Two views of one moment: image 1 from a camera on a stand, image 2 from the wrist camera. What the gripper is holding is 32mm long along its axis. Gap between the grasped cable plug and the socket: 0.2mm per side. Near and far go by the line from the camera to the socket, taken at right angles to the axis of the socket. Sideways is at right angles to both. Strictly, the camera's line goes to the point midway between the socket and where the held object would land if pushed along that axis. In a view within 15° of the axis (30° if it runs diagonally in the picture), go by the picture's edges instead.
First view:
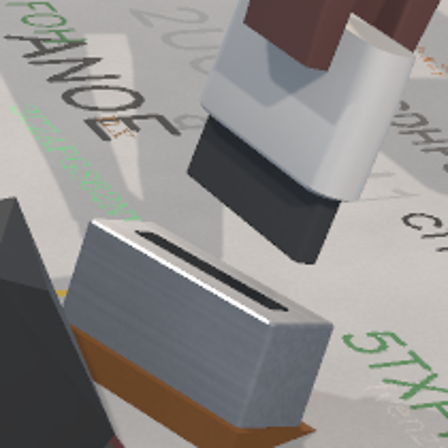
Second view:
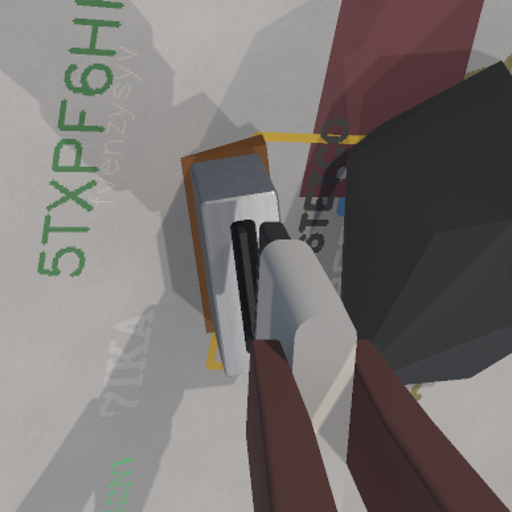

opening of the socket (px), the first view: [209, 269]
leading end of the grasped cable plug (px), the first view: [248, 217]
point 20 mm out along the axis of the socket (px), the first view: [253, 138]
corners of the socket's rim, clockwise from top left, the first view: [130, 230], [152, 231], [292, 311], [271, 310]
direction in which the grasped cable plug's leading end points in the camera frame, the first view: [-0.35, 0.88, 0.32]
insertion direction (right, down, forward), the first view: [-0.30, 0.92, 0.26]
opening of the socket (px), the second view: [250, 288]
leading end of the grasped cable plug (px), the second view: [267, 298]
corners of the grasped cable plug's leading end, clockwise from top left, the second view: [259, 221], [284, 221], [274, 372], [251, 372]
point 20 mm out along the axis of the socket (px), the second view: [275, 362]
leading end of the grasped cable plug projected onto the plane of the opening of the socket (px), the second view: [255, 265]
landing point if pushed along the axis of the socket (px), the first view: [226, 282]

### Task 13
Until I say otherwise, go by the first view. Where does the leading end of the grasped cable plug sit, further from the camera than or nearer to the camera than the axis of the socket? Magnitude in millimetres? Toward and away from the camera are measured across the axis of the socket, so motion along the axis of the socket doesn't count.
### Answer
nearer, 4.2 mm

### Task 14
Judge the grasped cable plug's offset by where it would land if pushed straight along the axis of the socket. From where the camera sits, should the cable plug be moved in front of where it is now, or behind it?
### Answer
behind

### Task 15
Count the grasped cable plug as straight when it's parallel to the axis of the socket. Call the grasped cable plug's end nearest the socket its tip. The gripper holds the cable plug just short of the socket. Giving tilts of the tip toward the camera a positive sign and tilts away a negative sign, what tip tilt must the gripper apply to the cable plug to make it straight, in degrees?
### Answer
+4°

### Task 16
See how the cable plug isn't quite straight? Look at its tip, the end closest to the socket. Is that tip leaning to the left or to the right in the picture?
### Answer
Left

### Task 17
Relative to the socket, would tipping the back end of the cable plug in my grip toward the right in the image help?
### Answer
No

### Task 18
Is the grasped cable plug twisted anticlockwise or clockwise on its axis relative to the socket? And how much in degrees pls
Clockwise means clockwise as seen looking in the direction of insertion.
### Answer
clockwise, 10°
